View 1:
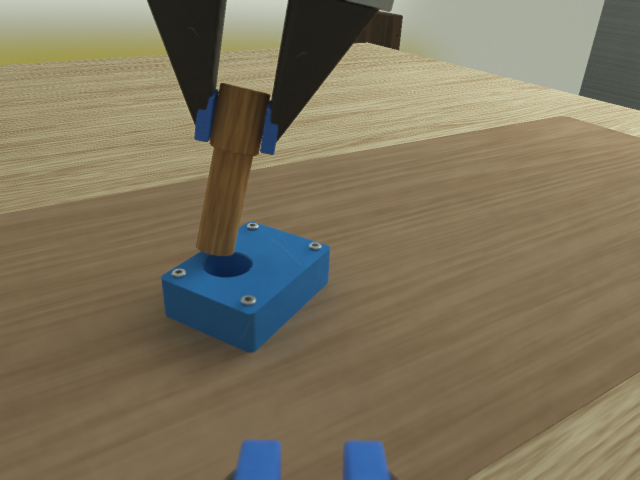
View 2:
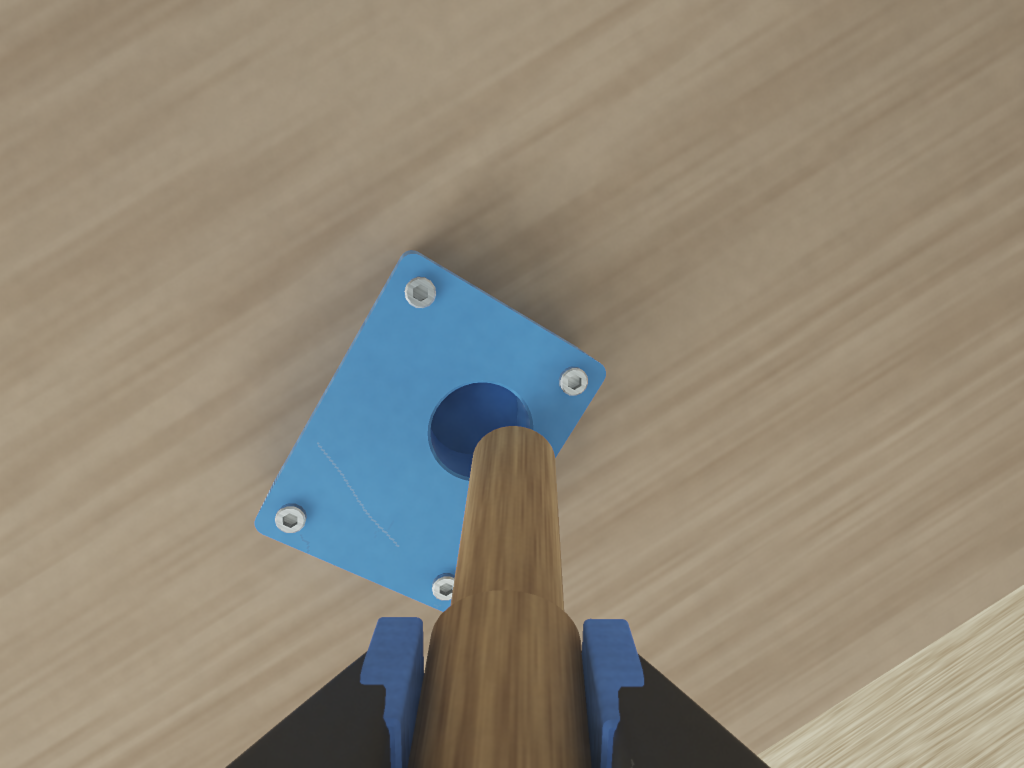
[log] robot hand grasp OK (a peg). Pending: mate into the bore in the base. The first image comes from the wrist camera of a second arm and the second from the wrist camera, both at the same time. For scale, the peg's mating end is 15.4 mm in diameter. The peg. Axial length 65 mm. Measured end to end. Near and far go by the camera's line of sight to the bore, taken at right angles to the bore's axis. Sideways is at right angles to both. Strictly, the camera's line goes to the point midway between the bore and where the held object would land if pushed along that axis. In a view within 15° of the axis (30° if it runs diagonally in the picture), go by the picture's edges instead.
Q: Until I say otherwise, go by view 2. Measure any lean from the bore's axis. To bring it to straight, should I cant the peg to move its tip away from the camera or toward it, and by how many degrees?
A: Tip away from the camera, 8°
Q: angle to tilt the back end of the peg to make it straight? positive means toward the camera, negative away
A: +8°
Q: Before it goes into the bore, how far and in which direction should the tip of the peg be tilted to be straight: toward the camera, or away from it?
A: 8° away from the camera
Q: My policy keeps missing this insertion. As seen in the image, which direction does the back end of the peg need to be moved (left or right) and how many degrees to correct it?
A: Right, 15 degrees
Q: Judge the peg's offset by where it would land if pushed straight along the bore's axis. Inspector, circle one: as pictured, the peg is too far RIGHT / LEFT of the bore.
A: Right
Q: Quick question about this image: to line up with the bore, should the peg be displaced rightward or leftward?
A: It should be displaced leftward.
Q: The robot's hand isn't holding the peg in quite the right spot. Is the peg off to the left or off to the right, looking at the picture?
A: It's off to the right.
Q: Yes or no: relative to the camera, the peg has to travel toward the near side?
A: Yes
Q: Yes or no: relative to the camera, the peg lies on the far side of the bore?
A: Yes
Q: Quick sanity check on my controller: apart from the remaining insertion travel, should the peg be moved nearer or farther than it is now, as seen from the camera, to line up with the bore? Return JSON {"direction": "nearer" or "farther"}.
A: {"direction": "nearer"}
